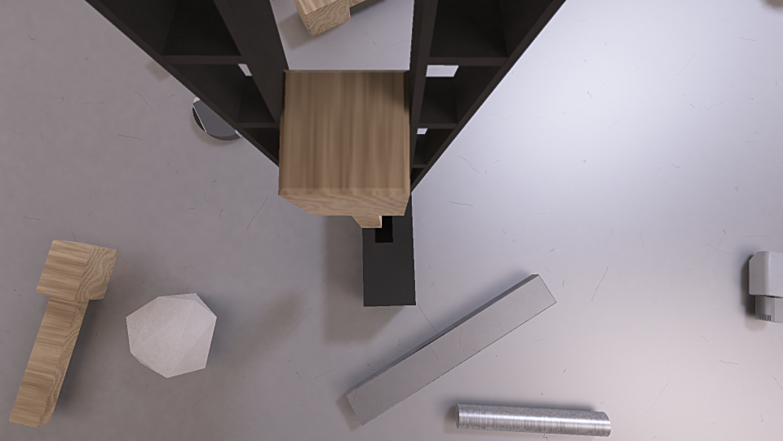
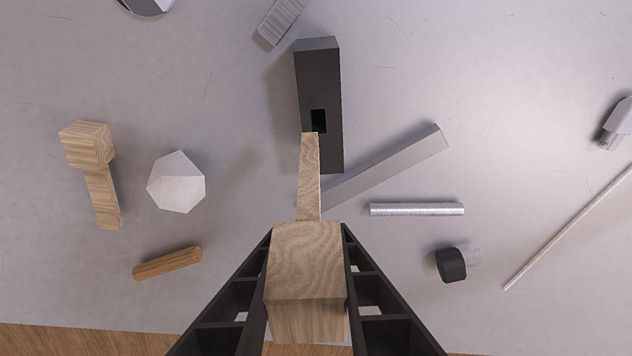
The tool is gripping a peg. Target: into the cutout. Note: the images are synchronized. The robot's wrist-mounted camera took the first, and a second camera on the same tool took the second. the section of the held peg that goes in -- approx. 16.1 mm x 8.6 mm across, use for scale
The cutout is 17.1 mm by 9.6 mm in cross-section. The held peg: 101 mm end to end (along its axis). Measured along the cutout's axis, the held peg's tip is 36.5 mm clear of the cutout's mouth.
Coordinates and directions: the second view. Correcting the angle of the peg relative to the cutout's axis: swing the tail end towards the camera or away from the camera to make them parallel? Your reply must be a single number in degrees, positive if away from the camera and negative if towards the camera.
-3
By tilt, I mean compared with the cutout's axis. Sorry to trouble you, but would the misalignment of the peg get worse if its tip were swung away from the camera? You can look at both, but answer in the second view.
No
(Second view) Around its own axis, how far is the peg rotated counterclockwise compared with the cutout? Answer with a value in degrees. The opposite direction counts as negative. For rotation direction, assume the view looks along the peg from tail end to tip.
-2
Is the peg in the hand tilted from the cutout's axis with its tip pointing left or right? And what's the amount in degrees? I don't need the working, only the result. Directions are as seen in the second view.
right, 1°
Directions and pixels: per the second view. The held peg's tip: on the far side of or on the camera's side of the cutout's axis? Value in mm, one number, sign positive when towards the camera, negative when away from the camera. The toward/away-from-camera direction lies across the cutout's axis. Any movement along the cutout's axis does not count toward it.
2.0
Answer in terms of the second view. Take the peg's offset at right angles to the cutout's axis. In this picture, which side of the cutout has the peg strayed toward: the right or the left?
It has strayed toward the left.
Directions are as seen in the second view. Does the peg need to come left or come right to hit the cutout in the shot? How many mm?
Right, 4.9 mm
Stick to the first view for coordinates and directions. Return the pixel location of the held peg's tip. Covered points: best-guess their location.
[371, 209]
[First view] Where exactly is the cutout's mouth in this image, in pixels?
[383, 226]
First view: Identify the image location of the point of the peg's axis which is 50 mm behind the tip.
[364, 187]
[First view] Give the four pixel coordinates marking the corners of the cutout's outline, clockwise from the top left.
[374, 210], [392, 210], [393, 242], [374, 243]
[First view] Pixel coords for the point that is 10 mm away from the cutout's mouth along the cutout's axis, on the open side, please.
[383, 223]
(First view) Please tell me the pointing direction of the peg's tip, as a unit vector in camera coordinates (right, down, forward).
[0.00, 0.11, 0.99]
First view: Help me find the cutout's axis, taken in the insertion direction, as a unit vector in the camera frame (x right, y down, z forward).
[-0.02, 0.16, 0.99]
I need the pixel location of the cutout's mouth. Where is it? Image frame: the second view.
[318, 121]
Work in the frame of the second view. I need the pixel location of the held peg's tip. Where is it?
[310, 144]
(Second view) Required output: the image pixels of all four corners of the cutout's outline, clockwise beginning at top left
[309, 109], [324, 108], [326, 133], [312, 134]
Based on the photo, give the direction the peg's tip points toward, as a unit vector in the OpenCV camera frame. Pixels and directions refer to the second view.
[0.00, -0.59, 0.81]
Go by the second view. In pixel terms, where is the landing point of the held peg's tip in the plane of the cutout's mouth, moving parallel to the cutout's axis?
[310, 119]
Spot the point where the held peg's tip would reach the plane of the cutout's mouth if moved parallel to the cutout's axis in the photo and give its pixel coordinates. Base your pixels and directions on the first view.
[374, 222]
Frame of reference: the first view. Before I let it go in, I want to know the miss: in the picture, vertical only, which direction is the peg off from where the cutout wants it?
Up
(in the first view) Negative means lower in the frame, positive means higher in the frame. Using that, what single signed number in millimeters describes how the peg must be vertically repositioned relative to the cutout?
-2.2 mm
